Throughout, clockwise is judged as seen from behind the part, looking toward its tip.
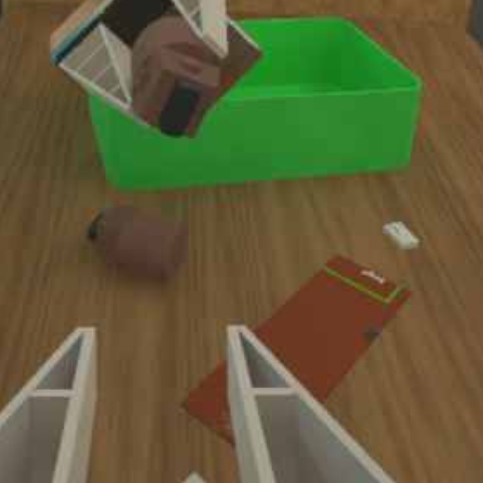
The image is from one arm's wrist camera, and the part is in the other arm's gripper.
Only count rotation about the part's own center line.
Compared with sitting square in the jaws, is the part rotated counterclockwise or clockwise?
clockwise
